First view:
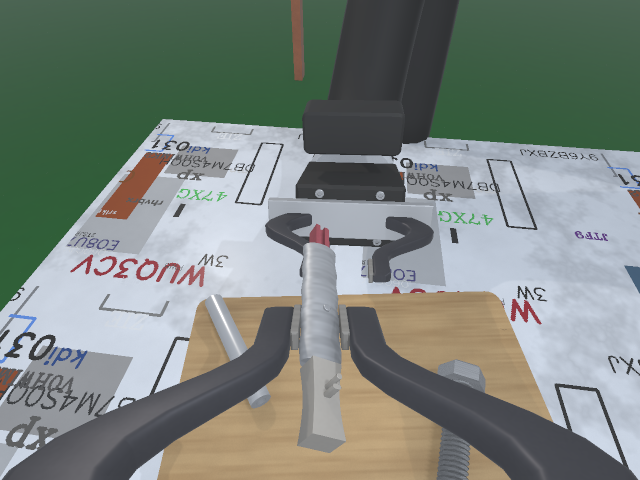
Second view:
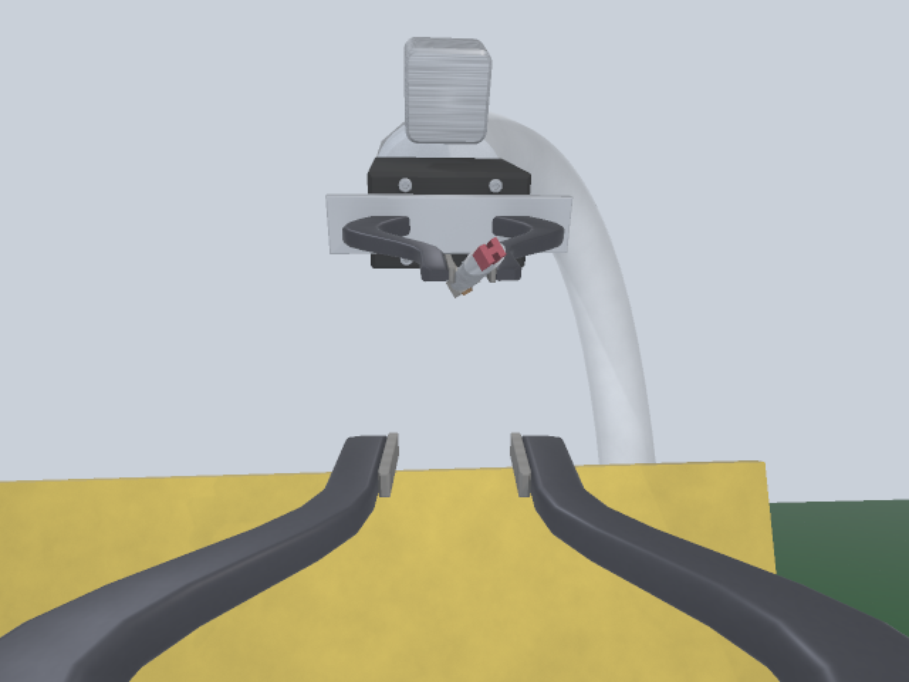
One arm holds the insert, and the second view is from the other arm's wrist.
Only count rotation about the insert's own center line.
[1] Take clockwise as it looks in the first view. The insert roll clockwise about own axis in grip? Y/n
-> yes

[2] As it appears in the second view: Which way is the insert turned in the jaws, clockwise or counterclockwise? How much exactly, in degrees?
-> counterclockwise, 29.8°
